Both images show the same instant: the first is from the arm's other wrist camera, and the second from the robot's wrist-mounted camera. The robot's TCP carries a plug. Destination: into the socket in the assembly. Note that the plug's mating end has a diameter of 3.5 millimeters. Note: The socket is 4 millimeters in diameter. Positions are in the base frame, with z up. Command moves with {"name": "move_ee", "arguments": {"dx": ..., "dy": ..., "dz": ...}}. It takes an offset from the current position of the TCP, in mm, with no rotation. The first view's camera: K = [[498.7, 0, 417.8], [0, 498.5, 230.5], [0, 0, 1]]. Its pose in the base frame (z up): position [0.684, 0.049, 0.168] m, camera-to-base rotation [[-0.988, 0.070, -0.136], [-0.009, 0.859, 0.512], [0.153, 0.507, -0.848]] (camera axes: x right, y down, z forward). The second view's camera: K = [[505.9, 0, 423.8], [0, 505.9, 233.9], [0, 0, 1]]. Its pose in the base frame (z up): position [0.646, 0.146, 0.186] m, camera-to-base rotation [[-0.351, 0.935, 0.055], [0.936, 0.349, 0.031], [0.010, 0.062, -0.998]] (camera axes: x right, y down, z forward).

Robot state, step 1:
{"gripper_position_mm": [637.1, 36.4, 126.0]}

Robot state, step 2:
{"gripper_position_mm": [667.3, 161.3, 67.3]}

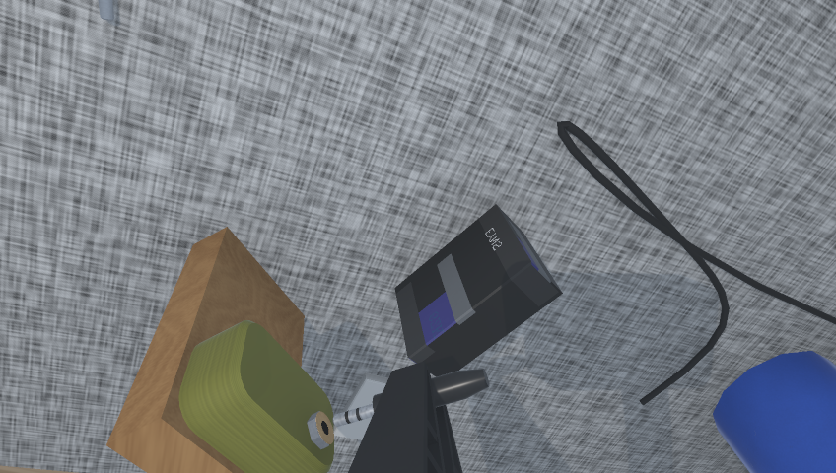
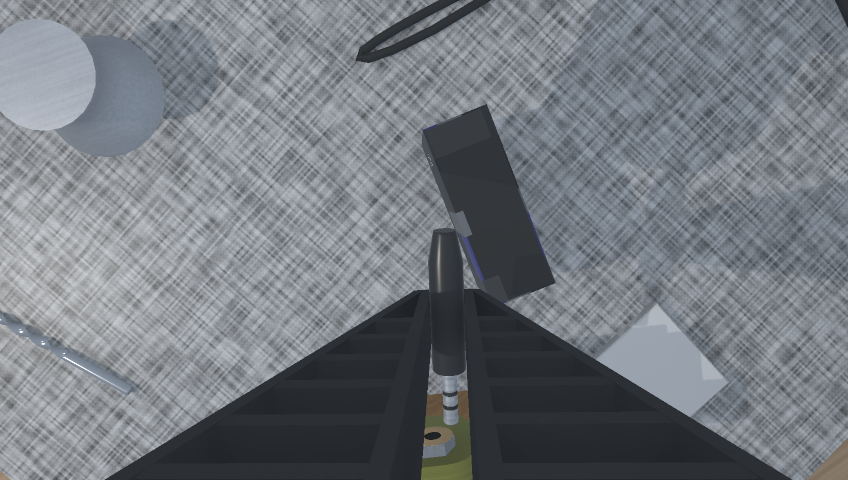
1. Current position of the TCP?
[667.3, 161.3, 67.3]
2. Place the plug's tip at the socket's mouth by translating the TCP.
{"name": "move_ee", "arguments": {"dx": 2.4, "dy": -3.9, "dz": 5.0}}
